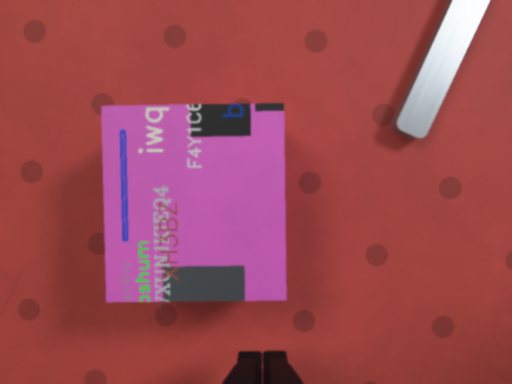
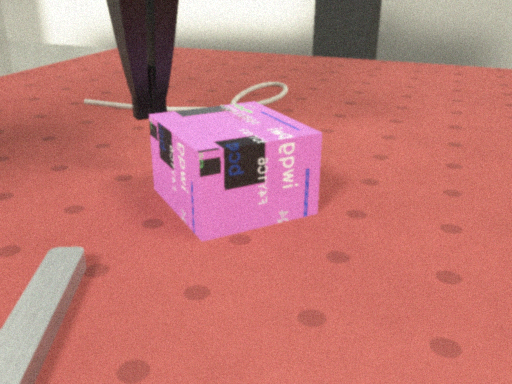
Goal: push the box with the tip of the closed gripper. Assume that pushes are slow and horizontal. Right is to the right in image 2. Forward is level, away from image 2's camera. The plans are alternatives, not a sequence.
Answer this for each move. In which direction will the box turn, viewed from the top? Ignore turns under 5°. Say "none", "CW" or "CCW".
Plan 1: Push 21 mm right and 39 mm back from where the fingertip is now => CCW
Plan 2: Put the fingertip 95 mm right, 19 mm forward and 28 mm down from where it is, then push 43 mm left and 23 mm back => CCW
